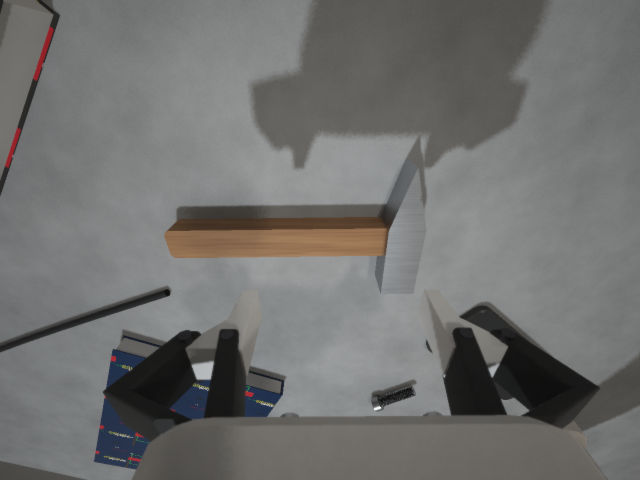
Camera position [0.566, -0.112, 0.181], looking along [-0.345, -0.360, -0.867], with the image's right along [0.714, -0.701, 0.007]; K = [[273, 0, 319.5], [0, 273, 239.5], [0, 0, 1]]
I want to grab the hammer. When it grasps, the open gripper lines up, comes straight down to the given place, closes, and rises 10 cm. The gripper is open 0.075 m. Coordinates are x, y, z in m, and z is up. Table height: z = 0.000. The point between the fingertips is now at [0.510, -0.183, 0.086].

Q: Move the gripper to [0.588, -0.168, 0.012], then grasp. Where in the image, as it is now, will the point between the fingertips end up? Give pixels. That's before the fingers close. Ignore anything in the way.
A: [412, 131]

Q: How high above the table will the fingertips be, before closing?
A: 0.012 m

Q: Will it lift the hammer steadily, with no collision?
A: No
